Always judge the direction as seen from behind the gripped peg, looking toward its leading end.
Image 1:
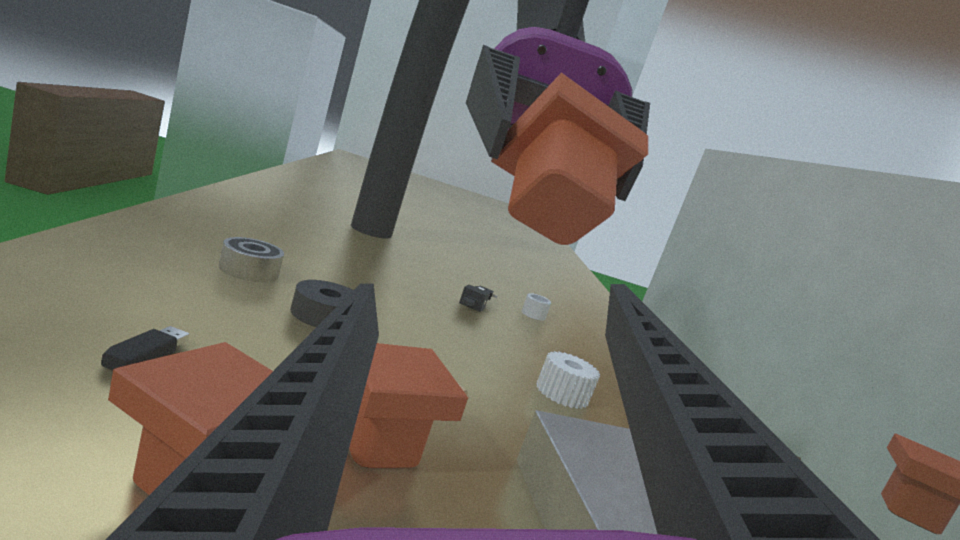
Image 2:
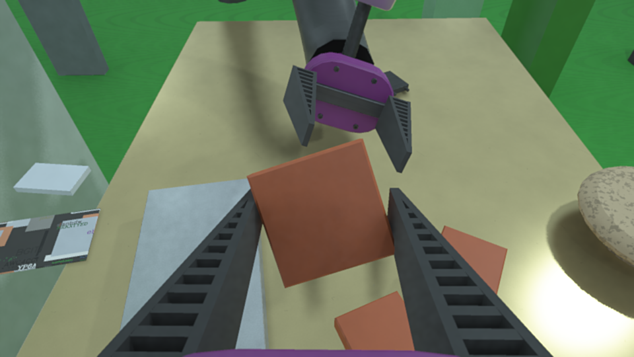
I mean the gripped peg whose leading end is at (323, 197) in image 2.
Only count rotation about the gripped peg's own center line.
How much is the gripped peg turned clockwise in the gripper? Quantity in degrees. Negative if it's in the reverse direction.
-18
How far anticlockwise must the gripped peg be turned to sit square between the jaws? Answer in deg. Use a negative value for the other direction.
-18
